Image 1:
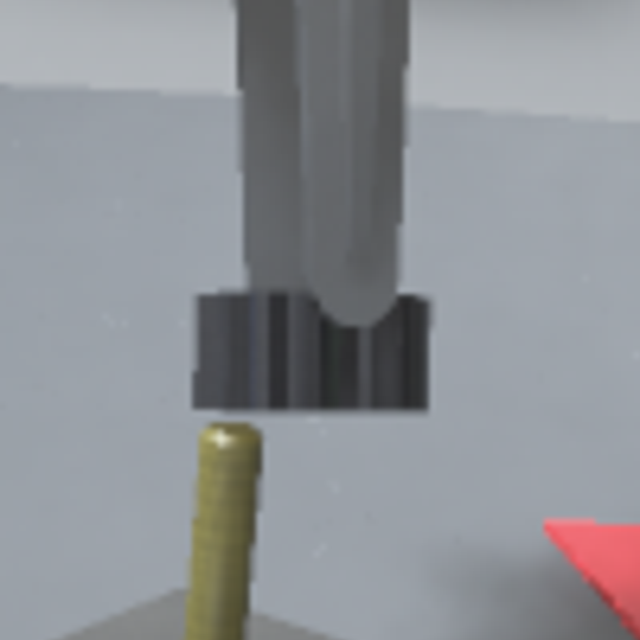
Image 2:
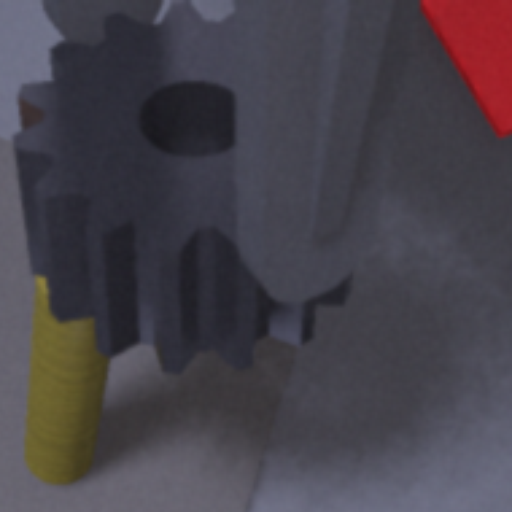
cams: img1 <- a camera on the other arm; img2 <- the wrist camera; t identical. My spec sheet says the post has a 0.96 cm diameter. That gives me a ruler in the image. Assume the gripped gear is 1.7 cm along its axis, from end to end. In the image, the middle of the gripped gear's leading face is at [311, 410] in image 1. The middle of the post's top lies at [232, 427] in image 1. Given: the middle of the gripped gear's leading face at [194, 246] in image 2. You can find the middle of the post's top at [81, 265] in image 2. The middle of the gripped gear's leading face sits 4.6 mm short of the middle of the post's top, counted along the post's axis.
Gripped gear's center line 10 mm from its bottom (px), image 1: [312, 342]
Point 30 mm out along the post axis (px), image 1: [248, 230]
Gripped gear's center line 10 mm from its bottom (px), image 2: [194, 173]
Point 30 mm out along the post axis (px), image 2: [103, 81]
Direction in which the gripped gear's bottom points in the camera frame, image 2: [0.00, 0.50, 0.87]
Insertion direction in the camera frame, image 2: [-0.14, 0.30, 0.94]
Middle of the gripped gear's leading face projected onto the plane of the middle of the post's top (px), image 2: [188, 270]
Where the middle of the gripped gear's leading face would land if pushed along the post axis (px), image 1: [308, 439]

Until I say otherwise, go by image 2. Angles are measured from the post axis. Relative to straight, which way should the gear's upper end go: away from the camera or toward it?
Its upper end should go toward the camera.

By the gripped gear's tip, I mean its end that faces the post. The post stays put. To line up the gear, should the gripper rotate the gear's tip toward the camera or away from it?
Rotate the tip 11° away from the camera.

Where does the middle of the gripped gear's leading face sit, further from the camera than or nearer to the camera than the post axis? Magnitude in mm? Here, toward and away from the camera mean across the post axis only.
2.1 mm further

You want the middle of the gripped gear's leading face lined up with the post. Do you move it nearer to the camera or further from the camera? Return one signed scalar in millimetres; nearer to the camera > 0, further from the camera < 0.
2.1

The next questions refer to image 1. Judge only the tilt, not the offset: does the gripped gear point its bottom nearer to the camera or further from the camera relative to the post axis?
Nearer

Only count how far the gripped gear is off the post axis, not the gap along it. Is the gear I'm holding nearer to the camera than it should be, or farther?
It's nearer than it should be.
